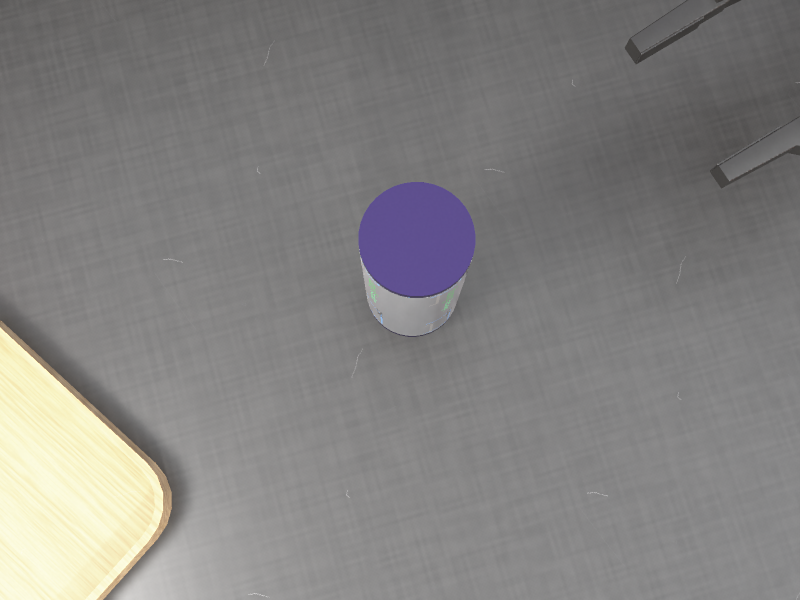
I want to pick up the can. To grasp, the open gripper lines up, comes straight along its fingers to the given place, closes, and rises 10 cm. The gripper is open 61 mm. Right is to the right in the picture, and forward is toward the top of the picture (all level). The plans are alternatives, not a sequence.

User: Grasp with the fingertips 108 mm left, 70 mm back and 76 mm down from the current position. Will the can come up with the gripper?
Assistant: No

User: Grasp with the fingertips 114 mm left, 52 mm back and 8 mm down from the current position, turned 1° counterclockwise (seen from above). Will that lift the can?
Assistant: Yes.

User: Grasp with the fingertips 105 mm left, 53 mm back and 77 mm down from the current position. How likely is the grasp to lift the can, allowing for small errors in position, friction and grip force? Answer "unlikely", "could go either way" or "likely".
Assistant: could go either way

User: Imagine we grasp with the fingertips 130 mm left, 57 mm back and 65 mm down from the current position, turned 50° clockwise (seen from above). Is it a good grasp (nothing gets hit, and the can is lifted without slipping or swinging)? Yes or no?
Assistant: Yes

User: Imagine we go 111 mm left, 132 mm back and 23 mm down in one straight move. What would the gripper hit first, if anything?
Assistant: The can

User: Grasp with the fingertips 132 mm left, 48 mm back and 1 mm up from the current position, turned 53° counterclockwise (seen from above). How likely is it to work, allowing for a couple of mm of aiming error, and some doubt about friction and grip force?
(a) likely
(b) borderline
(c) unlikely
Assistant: c

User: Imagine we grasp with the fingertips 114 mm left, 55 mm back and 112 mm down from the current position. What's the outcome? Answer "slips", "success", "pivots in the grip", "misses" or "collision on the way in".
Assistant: success

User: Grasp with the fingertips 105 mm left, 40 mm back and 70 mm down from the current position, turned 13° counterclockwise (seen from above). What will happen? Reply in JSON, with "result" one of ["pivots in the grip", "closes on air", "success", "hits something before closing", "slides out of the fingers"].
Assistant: {"result": "slides out of the fingers"}

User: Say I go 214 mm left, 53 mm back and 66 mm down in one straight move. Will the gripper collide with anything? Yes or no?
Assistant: Yes

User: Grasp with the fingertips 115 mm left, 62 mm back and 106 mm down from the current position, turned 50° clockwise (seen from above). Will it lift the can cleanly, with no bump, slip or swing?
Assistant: Yes
